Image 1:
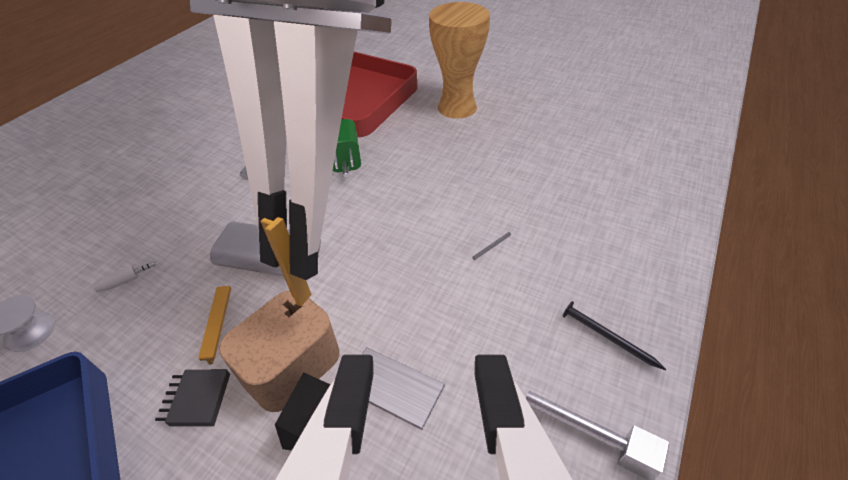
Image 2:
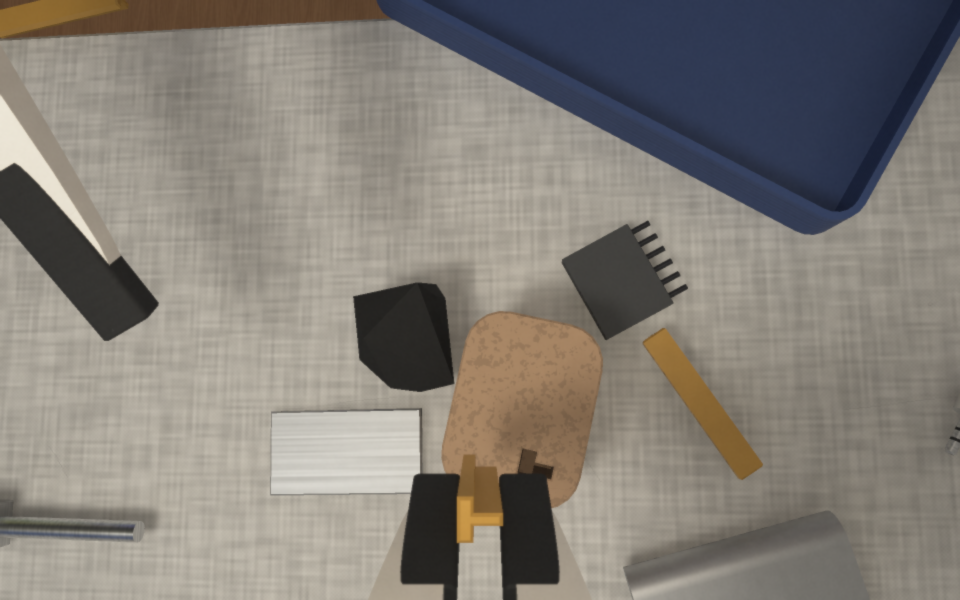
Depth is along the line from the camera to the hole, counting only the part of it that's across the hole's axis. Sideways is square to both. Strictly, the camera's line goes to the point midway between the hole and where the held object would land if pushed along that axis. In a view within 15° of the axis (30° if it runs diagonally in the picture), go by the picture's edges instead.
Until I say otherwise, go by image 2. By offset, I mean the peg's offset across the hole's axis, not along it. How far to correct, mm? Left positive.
-14.6 mm
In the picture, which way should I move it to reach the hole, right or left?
right
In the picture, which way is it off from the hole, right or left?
left
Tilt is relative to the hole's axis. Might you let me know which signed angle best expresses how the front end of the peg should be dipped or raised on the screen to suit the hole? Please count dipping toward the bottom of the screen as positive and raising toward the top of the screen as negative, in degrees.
+3°
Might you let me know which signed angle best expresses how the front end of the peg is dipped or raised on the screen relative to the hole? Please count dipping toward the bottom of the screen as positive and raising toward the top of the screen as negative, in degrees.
-3°
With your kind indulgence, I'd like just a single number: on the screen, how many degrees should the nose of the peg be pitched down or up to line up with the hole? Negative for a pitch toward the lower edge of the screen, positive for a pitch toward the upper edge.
-3°
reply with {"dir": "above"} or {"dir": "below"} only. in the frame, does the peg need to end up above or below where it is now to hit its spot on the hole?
{"dir": "below"}
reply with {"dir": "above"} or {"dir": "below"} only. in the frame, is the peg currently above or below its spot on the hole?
{"dir": "above"}
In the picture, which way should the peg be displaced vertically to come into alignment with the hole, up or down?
Down
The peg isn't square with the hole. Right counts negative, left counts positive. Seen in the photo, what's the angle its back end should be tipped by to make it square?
5°
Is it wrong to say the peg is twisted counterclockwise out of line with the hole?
No
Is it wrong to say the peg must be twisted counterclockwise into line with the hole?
Yes
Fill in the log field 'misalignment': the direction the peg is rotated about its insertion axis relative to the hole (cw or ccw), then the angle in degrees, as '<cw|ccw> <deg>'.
ccw 12
